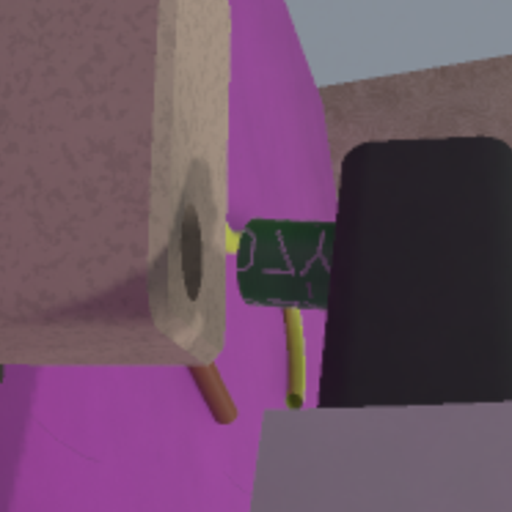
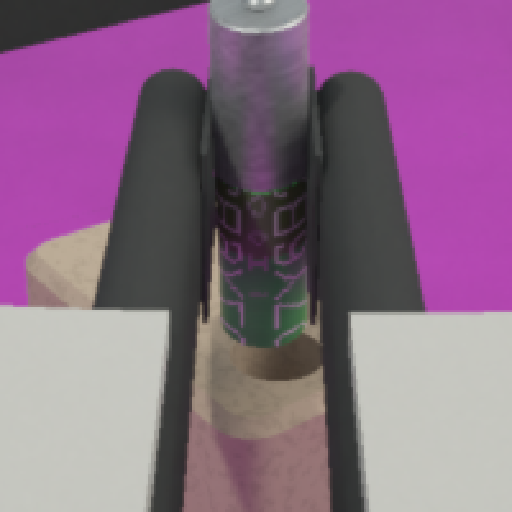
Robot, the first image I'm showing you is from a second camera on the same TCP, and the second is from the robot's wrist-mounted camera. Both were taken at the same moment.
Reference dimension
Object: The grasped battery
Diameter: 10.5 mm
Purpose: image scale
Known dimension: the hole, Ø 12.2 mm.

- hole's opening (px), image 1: [192, 252]
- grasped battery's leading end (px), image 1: [249, 261]
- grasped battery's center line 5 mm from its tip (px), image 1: [289, 263]
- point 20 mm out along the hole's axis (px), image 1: [353, 247]
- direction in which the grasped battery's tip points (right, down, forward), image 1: [-0.98, 0.00, 0.18]
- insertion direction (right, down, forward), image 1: [-1.00, 0.05, 0.03]
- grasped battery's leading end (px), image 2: [263, 321]
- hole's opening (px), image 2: [277, 354]
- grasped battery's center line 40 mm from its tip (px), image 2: [258, 37]
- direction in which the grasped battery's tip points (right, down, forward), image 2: [0.01, 0.89, 0.46]
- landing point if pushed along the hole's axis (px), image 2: [263, 373]
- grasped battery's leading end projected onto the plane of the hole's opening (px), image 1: [184, 262]
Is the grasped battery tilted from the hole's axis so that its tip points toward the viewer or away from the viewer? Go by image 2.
away
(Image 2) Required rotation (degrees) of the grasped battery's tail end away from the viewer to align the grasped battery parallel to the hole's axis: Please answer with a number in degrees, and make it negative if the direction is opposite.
9
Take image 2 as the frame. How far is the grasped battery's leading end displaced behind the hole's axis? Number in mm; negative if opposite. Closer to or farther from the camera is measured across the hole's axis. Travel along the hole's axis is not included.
-4
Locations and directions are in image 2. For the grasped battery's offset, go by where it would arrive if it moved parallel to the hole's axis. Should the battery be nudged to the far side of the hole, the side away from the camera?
Yes
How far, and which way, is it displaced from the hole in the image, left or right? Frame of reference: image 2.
2 mm left
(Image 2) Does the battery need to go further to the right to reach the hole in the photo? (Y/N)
Y
